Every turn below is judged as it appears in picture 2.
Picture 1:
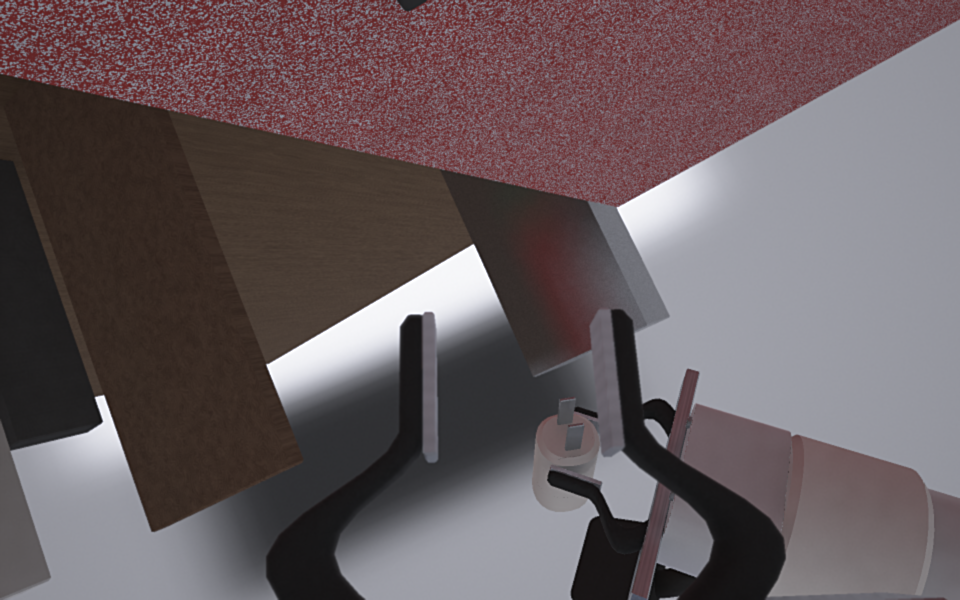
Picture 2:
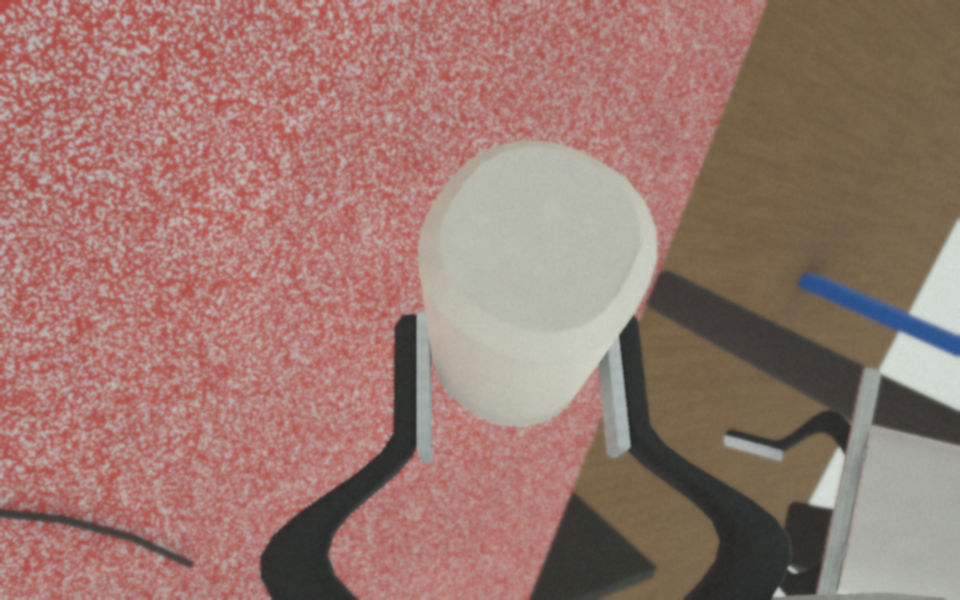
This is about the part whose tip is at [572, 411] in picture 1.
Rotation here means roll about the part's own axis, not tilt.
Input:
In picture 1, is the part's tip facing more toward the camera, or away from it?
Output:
Toward
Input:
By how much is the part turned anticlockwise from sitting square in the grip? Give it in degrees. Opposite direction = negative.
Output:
-31.9
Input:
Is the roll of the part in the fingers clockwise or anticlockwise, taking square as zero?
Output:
Clockwise
